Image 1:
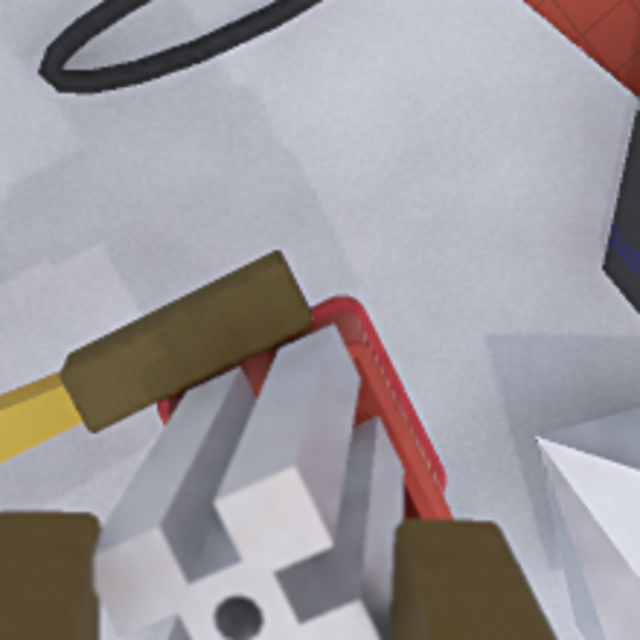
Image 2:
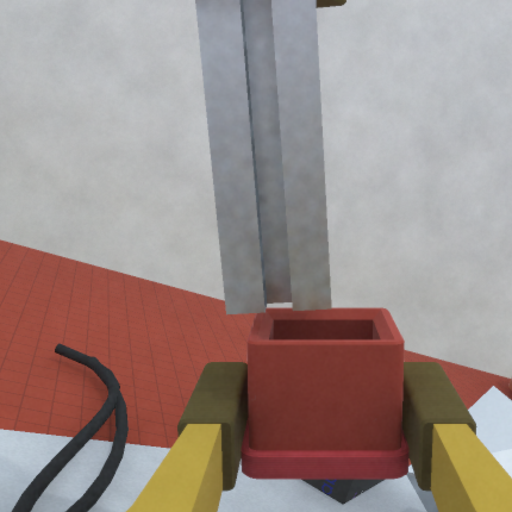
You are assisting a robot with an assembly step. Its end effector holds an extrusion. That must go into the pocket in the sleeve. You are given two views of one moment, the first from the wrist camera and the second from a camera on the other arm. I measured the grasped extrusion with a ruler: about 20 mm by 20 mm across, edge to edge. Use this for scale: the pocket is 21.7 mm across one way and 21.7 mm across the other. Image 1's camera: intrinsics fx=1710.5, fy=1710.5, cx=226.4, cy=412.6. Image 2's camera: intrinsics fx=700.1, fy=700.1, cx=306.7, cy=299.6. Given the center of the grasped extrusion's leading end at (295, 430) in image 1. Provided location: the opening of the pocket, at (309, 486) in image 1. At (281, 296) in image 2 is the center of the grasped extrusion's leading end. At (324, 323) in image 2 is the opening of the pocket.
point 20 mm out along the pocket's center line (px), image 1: (317, 534)
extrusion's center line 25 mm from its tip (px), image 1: (279, 483)
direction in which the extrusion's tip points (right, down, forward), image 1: [0.11, -0.22, 0.97]
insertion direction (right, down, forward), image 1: [0.00, -0.24, 0.97]
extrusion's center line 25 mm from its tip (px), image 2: (272, 172)
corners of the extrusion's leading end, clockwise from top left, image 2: (237, 285), (329, 280), (331, 309), (226, 314)
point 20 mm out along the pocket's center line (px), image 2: (324, 223)
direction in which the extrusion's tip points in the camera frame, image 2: [0.06, 0.95, 0.30]
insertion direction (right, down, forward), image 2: [0.00, 0.98, 0.21]
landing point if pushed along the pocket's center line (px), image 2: (281, 320)
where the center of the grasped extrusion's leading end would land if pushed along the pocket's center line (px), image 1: (293, 420)
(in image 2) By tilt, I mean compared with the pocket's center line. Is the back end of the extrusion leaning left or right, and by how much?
Left, 3°
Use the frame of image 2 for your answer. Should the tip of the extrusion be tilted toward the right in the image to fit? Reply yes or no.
no
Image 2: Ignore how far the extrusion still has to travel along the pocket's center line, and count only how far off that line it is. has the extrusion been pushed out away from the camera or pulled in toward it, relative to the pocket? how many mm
pushed out away from the camera, 2 mm
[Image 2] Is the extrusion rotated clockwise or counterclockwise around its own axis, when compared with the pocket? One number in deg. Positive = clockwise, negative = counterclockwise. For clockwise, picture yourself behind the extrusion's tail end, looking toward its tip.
1
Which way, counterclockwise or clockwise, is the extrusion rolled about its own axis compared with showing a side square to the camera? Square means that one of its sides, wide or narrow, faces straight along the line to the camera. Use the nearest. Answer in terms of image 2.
clockwise
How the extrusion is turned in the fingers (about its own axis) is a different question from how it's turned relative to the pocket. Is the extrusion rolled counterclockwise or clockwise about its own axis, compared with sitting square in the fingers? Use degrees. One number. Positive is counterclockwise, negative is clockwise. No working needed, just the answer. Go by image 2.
27
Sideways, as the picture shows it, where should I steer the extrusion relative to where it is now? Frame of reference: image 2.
Further right
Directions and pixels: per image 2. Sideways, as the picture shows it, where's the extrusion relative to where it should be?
Too far left
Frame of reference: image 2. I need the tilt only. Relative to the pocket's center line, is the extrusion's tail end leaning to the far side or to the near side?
near side
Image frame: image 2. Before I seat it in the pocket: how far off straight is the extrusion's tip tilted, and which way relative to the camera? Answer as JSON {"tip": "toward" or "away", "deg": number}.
{"tip": "away", "deg": 5}
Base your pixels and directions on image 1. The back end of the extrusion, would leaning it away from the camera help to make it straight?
Yes
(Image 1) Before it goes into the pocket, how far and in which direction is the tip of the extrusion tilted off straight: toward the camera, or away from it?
2° away from the camera
